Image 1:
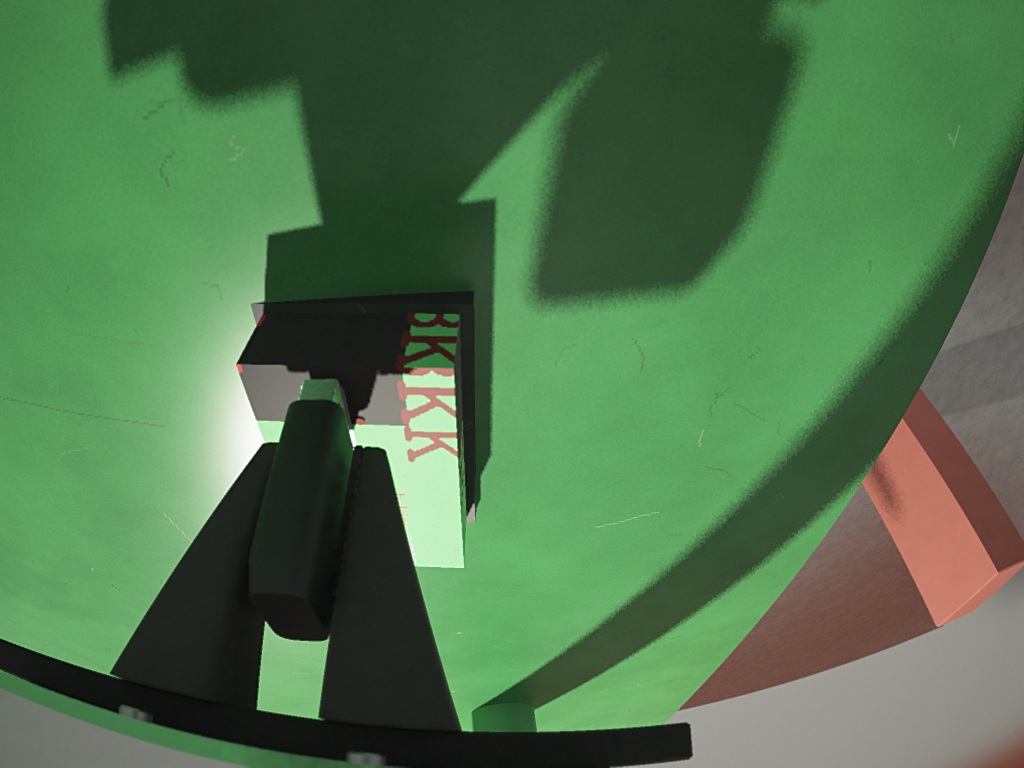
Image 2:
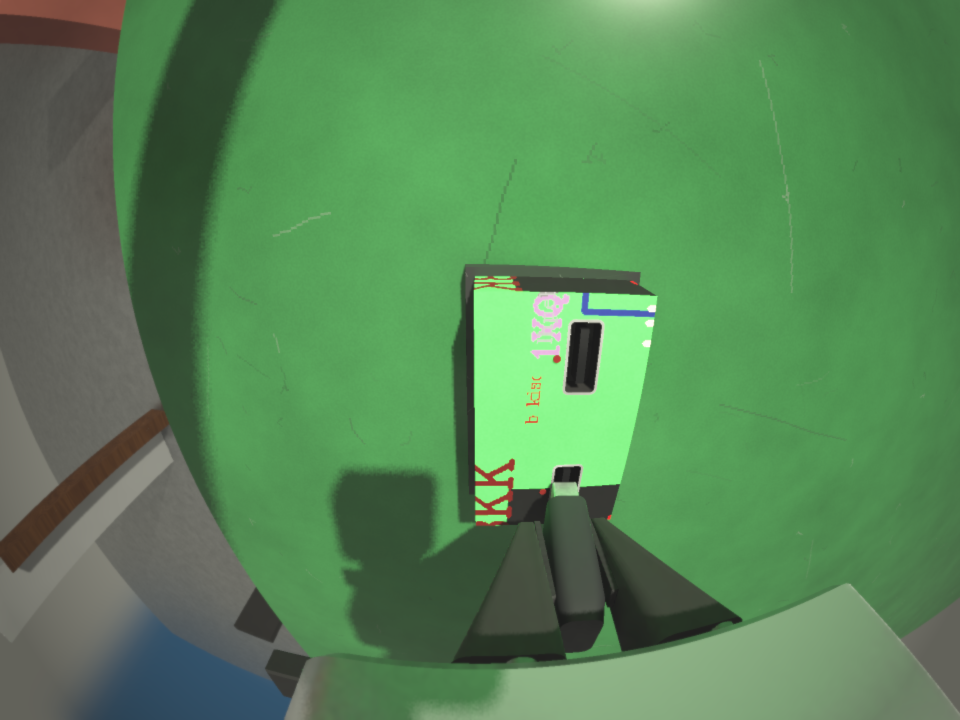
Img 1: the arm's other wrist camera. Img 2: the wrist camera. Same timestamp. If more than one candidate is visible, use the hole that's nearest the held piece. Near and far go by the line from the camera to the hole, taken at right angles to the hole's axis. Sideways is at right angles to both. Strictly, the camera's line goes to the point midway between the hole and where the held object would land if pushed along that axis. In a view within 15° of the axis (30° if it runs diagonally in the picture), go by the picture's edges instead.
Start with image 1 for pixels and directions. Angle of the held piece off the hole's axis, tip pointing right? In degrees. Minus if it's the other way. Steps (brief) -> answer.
Tip at (328, 412)
30 mm back along its center line: (304, 536)
If it were straight, that would be at (293, 535)
The difference has a component of 10.2 px right
At about 5.8 px/mm, that's 10.2 / 5.8 = 1.8 mm
Its rear end leans asin(1.8 / 30) = 3° that way, so its tip points left
Final answer: -3
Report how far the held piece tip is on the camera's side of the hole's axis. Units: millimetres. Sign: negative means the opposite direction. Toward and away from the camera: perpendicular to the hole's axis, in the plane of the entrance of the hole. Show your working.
Image 1: tip at (328, 412), hole at (329, 419)
Image 2: tip at (560, 503), hole at (564, 490)
Let g be the gap along the axis, d the offset away from image 1's camera, and s the offset to the right in image 1
s ≈ -0.7 mm
In image 1 it looks -1.4 mm out along the axis: 0.75 g + 0.66 d = -1.4
In image 2 it looks 3.8 mm out along the axis: 0.7 g - 0.55 d - 0.46 s = 3.8
Solving: g = 1.7 mm, d = -4.1 mm
Final answer: 4.1
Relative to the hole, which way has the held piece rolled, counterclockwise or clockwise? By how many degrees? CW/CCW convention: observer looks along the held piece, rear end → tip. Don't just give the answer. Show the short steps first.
Across its tip, its midline runs from (312, 412) to (345, 412)
Matched to the hole, that would run from (312, 412) to (345, 412)
So it's rolled about 0°
Final answer: 0 degrees
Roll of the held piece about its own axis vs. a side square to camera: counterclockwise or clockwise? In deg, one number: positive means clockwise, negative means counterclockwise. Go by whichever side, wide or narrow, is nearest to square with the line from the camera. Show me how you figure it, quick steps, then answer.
Across its tip, its midline runs from (312, 412) to (345, 412)
Square to the camera, that would run from (311, 408) to (345, 416)
So it's rolled about 20° counterclockwise
Final answer: -20
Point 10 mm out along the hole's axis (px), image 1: (319, 455)
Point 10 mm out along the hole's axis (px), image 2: (570, 513)
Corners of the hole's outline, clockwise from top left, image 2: (555, 466), (581, 465), (572, 511), (548, 512)
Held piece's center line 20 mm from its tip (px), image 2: (567, 554)
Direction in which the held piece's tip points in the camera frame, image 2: [0.06, -0.40, 0.91]
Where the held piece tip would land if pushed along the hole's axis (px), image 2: (560, 499)
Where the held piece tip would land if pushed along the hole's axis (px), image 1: (330, 406)
